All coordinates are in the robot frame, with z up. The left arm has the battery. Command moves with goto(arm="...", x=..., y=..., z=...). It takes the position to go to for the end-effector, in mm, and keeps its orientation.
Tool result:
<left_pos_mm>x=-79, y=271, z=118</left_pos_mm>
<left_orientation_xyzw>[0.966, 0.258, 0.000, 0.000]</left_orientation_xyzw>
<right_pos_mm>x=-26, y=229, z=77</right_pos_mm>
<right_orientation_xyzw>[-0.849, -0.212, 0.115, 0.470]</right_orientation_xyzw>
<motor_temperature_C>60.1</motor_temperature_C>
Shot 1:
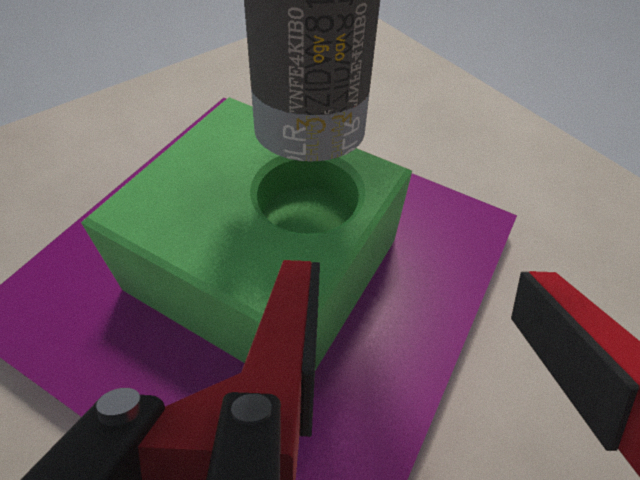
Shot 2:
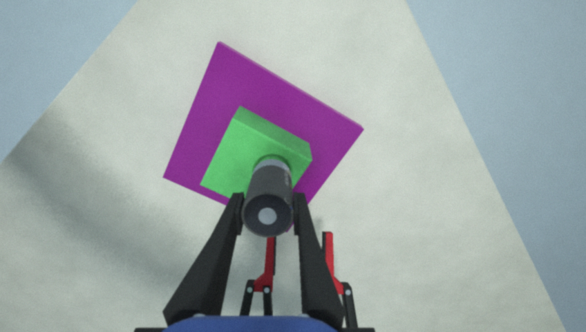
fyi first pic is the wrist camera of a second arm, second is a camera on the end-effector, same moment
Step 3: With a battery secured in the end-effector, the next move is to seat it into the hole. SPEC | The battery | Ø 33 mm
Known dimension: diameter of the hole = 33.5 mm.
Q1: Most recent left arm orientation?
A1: [0.966, 0.258, 0.000, 0.000]
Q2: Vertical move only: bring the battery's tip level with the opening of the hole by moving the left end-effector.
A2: goto(arm="left", x=-79, y=271, z=98)
